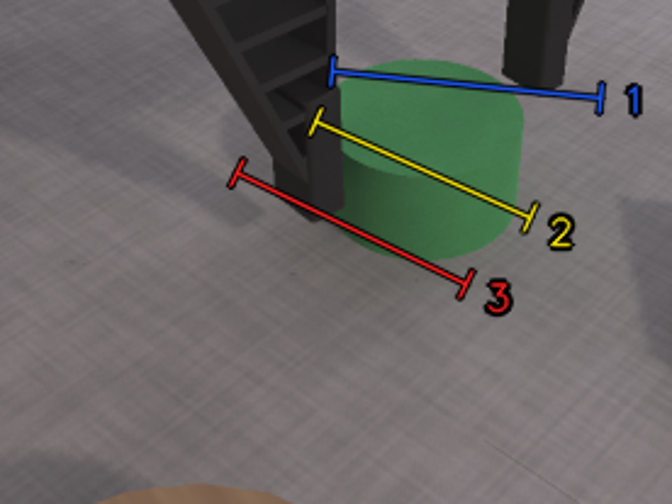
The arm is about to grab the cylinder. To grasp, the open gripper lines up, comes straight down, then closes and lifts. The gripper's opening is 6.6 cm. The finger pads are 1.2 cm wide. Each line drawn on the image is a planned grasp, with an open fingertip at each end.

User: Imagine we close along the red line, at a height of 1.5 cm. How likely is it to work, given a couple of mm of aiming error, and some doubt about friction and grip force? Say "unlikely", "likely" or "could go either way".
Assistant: unlikely
